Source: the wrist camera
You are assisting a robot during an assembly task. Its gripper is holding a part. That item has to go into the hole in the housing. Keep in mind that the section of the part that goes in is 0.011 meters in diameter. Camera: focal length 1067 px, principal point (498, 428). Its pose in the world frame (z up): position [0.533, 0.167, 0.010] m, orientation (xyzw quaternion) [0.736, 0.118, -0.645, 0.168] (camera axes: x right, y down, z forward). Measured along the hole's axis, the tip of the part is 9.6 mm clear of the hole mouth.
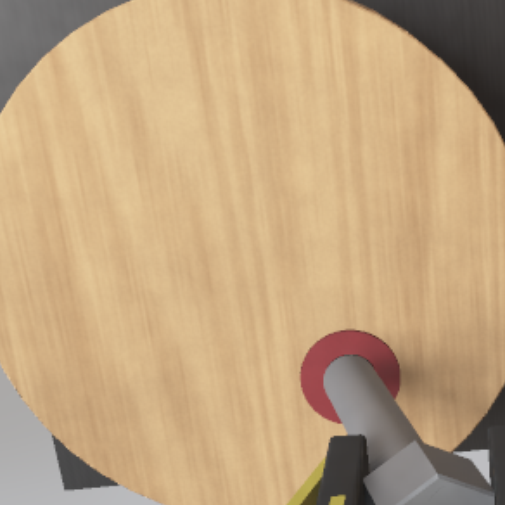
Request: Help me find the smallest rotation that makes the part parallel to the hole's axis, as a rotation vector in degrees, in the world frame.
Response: [0, -11, 0]
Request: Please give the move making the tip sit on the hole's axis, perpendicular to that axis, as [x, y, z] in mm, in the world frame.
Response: [0.0, -3.3, -0.1]
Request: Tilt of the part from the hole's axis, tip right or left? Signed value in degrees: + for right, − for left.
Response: -10.5
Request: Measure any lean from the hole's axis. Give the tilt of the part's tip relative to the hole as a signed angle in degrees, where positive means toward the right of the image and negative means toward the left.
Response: -10.5°
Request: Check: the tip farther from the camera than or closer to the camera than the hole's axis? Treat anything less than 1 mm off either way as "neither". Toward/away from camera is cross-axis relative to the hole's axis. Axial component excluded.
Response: Closer
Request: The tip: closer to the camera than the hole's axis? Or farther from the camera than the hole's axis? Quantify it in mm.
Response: 3.3 mm closer
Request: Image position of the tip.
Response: (349, 380)
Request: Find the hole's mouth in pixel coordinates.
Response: (350, 379)
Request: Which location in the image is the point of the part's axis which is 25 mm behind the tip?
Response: (375, 424)
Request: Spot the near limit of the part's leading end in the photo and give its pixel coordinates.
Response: (348, 355)
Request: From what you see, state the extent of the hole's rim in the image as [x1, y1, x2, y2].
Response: [324, 354, 377, 403]
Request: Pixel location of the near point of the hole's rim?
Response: (349, 354)
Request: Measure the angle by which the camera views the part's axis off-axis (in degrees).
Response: 22.5
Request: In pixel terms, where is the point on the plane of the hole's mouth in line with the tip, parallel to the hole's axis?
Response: (349, 364)
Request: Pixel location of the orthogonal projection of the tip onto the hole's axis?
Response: (351, 394)
